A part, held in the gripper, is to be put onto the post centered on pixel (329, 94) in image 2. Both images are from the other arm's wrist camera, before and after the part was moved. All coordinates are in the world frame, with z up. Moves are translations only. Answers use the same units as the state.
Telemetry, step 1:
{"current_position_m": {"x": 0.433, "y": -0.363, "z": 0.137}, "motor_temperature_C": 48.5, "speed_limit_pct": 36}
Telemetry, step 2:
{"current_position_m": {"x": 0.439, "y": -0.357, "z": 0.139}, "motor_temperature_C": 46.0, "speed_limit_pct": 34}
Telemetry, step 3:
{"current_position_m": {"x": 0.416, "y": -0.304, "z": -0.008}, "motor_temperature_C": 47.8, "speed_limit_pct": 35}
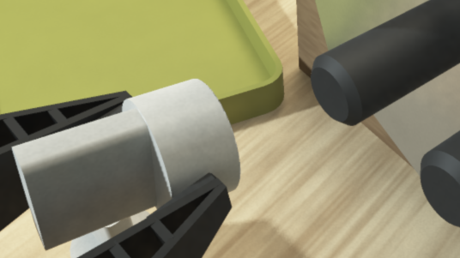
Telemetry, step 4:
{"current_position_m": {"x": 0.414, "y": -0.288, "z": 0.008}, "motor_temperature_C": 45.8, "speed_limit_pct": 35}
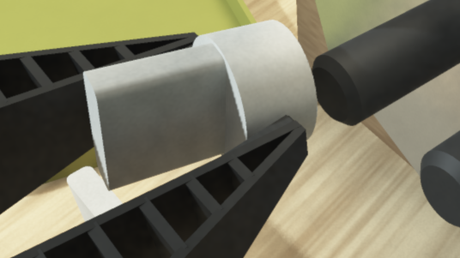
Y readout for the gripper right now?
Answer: -0.288 m
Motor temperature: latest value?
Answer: 45.8 C
